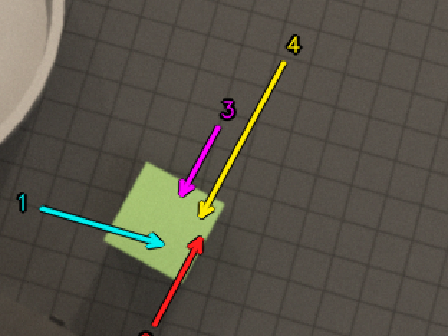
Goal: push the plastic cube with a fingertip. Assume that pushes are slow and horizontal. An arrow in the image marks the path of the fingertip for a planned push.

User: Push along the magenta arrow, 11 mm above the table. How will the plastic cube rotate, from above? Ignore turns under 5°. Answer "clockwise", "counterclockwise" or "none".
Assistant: none
